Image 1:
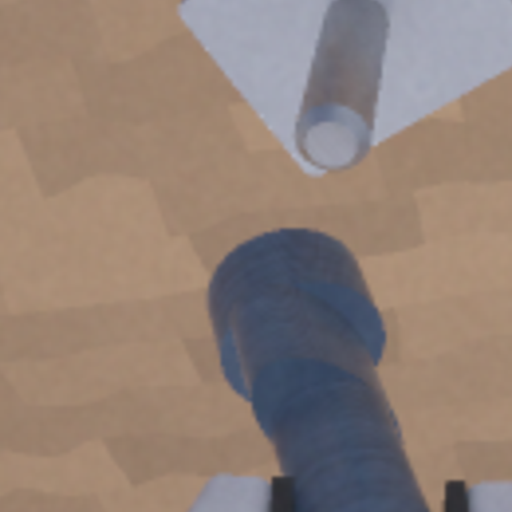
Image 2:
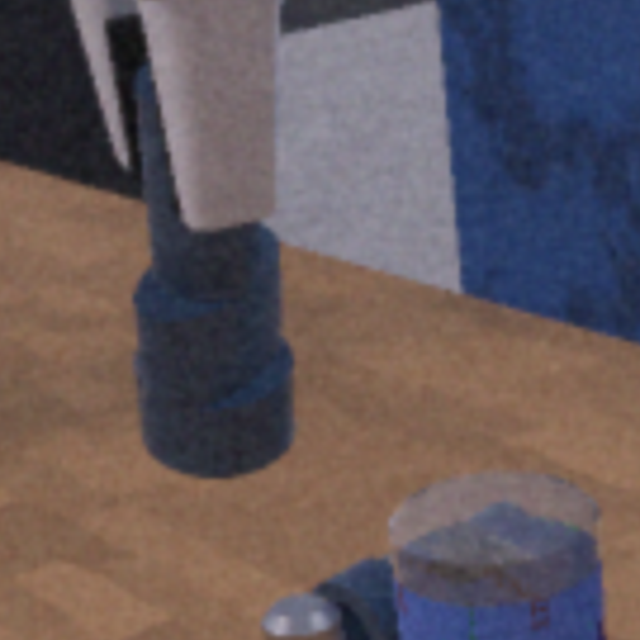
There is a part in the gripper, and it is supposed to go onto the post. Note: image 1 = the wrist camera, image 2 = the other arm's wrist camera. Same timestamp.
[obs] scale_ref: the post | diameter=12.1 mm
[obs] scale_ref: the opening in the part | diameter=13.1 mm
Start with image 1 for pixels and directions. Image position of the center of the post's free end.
(331, 144)
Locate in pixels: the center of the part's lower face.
(285, 292)
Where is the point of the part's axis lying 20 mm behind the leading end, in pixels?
(316, 387)
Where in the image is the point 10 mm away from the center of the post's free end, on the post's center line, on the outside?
(324, 179)
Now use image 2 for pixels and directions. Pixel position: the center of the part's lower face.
(218, 431)
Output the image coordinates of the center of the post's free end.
(299, 605)
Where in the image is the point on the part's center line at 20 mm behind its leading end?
(211, 314)
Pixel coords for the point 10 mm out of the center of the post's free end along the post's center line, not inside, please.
(290, 545)
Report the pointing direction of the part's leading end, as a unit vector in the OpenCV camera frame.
[-0.06, 0.68, 0.73]
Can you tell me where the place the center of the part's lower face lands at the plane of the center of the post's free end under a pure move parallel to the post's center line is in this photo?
(246, 608)
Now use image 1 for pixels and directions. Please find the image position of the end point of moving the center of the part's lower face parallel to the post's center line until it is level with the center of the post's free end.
(308, 182)
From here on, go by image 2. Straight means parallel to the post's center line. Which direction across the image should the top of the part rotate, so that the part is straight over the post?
Left
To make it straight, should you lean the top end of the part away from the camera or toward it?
away
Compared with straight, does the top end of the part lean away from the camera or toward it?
toward
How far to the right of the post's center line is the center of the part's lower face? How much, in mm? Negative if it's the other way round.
-7.9
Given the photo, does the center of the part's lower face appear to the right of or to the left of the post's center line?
left
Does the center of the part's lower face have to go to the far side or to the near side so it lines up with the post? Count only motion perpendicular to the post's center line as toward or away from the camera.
near side
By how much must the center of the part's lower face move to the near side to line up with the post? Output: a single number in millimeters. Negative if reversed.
1.4
